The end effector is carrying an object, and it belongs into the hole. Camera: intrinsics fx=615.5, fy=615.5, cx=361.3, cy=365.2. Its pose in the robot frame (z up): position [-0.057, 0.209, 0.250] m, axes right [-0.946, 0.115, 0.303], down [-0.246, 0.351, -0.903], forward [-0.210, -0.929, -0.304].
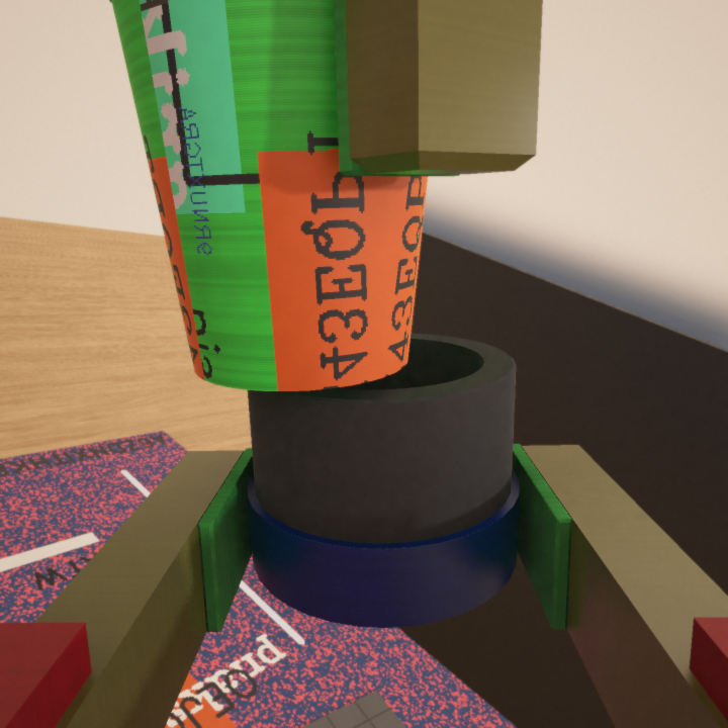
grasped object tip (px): [302, 360]
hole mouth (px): [379, 359]
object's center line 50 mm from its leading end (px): [284, 19]
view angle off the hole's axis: 76°
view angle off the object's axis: 76°
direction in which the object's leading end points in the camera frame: [0.03, 0.97, 0.26]
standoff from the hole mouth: 3.1 mm
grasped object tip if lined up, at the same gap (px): [379, 343]
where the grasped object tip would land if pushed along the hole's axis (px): [303, 378]
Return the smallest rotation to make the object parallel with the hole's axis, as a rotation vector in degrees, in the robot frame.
[0, 0, 0]
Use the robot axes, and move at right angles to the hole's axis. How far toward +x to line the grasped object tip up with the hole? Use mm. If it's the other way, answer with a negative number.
-13.6
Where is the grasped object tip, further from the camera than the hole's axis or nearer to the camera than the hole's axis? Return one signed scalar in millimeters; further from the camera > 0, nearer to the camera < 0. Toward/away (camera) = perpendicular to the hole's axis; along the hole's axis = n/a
-10.7
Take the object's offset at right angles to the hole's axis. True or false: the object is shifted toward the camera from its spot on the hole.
True
